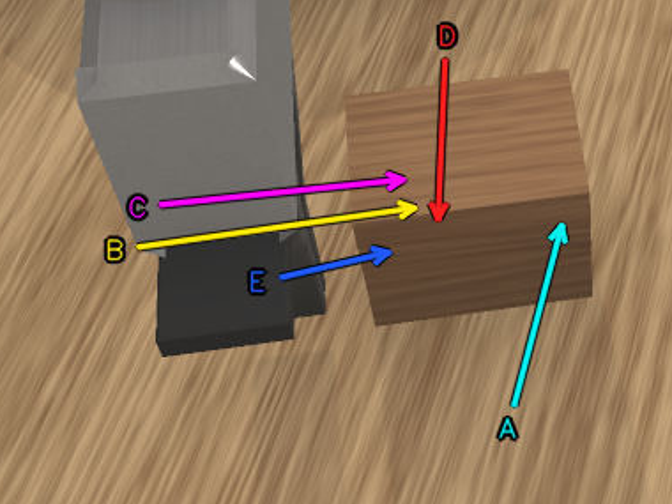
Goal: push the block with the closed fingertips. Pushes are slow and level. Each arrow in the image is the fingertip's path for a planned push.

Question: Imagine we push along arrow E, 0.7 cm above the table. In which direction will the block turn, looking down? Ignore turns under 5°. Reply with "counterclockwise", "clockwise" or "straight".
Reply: straight
